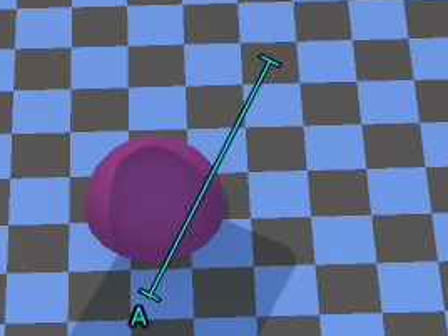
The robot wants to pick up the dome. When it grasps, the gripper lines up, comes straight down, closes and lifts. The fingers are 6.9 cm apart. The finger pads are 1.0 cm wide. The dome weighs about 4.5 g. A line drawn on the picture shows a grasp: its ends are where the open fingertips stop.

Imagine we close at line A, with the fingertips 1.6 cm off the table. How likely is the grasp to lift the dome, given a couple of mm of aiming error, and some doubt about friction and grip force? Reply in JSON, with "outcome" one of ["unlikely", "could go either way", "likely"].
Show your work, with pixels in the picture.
Open fingertips: [149, 295] and [269, 60]
Way in: clear.
Between the pads: nothing. They close 0.4 cm short of it.
Answer: {"outcome": "unlikely"}
